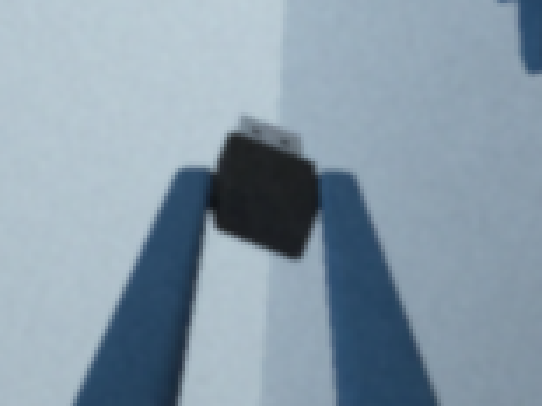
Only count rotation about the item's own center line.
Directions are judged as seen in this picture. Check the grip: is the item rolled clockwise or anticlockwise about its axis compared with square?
clockwise
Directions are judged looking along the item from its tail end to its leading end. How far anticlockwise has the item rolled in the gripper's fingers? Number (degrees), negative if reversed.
-19
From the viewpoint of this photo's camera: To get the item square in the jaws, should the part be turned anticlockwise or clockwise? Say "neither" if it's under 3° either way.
anticlockwise
